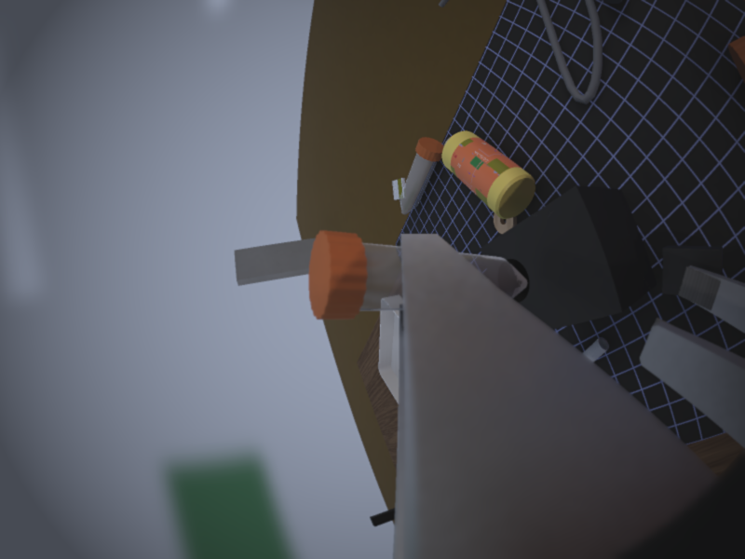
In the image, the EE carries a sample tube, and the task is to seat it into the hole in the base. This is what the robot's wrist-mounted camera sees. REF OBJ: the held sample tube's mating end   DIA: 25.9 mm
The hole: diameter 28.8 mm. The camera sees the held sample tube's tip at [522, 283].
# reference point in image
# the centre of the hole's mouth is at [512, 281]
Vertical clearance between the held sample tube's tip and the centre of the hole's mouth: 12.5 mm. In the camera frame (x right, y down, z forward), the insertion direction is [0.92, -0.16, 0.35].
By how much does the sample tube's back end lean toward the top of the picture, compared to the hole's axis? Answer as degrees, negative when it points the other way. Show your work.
Leading end at [522, 283]
50 mm back along its center line: [458, 280]
If it were straight, that would be at [454, 302]
The difference has a component of 19.8 px toward the top of the picture
At about 2.14 px/mm, that's 19.8 / 2.14 = 9.3 mm
Its back end leans asin(9.3 / 50) = 11° that way, so its leading end points toward the bottom of the picture
=> 11
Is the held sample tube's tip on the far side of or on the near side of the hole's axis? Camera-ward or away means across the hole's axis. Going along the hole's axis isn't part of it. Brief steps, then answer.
Leading end at [522, 283], hole at [512, 281]
Gap along the axis ≈ 12.5 mm
Pushed straight in, it lands at [536, 279]
Its miss has a component of 22.9 px to the near side
Scale that way ≈ 1.16 px/mm
Offset = 22.9 / 1.16 = 19.7 mm
=> near side
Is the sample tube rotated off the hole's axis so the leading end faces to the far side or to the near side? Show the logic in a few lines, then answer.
Leading end at [522, 283]
50 mm back along its center line: [458, 280]
If it were straight, that would be at [454, 302]
The difference has a component of 7.0 px to the near side
At about 1.22 px/mm, that's 7.0 / 1.22 = 5.7 mm
Its back end leans asin(5.7 / 50) = 7° that way, so its leading end points to the far side
=> far side
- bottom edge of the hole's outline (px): [518, 302]
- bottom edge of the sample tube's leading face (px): [523, 288]
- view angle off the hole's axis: 44°
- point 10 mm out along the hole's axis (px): [502, 283]
